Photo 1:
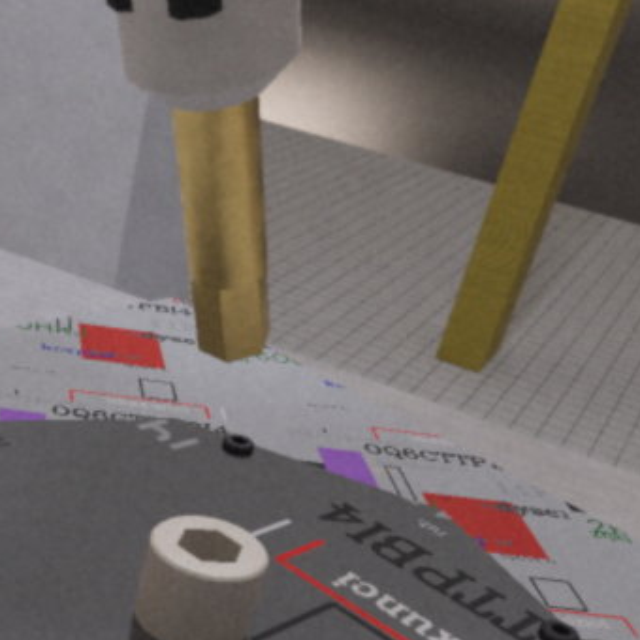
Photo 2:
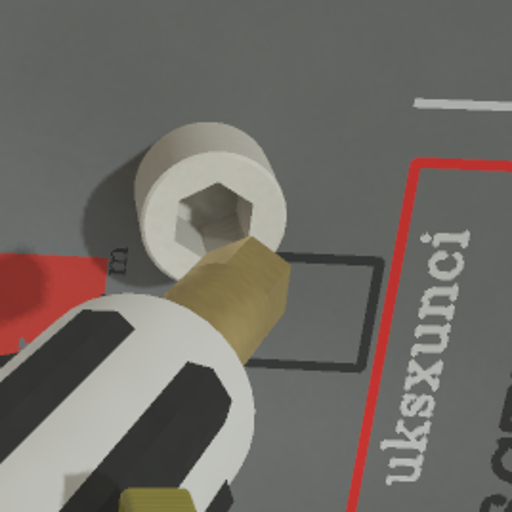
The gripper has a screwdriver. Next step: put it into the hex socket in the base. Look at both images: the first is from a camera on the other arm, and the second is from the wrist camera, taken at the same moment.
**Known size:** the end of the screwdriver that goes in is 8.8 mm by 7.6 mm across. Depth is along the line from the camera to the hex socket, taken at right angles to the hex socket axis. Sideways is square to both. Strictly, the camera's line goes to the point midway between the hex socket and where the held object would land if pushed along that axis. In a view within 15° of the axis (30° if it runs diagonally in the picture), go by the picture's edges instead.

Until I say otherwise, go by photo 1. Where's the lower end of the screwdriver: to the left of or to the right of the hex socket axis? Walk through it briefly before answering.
Tip at (234, 344), hex socket at (210, 545)
Gap along the axis ≈ 25.9 mm
Pushed straight in, it lands at (188, 531)
Its miss has a component of 24.1 px left
Scale that way ≈ 7.77 px/mm
Offset = 24.1 / 7.77 = 3.1 mm
=> left

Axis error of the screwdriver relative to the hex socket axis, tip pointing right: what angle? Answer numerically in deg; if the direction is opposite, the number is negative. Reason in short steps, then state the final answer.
Tip at (234, 344)
30 mm back along its center line: (214, 89)
If it were straight, that would be at (301, 70)
The difference has a component of 78.1 px left
At about 9.89 px/mm, that's 78.1 / 9.89 = 7.9 mm
Its tail end leans asin(7.9 / 30) = 15° that way, so its tip points right
=> 15

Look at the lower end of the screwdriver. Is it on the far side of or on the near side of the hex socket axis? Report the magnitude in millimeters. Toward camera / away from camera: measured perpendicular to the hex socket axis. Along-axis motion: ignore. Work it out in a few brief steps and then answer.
Photo 1: tip at (234, 344), hex socket at (210, 545)
Photo 2: tip at (247, 280), hex socket at (213, 222)
Let g be the gap along the axis, d the offset away from photo 1's camera, and s the offset to the right in photo 1
s ≈ -3.1 mm
In photo 1 it looks 23.6 mm out along the axis: 0.87 g + 0.5 d + 0.01 s = 23.6
In photo 2 it looks 1.3 mm across the axis (right is positive): 0.97 d + 0.24 s = 1.3
Solving: g = 26.0 mm, d = 2.1 mm
=> 2.1 mm to the far side

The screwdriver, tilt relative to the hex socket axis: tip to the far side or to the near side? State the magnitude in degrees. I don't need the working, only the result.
15° to the far side
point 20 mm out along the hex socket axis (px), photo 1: (246, 403)
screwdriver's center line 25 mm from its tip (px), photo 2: (169, 369)
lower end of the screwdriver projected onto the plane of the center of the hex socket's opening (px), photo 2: (216, 188)

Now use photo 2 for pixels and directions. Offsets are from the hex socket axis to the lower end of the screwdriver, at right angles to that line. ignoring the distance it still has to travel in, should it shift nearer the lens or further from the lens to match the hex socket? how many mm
further from the lens, 3.5 mm

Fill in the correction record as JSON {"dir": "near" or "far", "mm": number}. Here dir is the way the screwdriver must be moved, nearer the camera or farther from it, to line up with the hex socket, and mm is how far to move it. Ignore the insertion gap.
{"dir": "far", "mm": 3.5}

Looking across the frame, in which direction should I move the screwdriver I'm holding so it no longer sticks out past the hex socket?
To the left.
